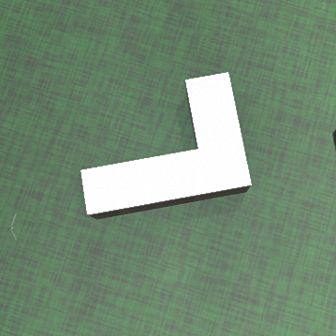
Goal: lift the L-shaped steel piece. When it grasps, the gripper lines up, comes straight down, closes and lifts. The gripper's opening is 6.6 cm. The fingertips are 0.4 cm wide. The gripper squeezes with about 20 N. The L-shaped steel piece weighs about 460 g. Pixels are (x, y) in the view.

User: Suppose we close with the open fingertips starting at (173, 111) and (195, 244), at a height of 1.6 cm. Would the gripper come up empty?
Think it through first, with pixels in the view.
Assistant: Way in: clear.
The fingers overlap it by 0.9 cm from their tips.
Width at the pads: 2.0 cm
Once gripped, the pads press on it head-on.
Weight: about 460 g
Center of mass: (181, 161), 0.9 cm horizontally from the middle of where it's gripped
The pads can hold that.
Answer: No
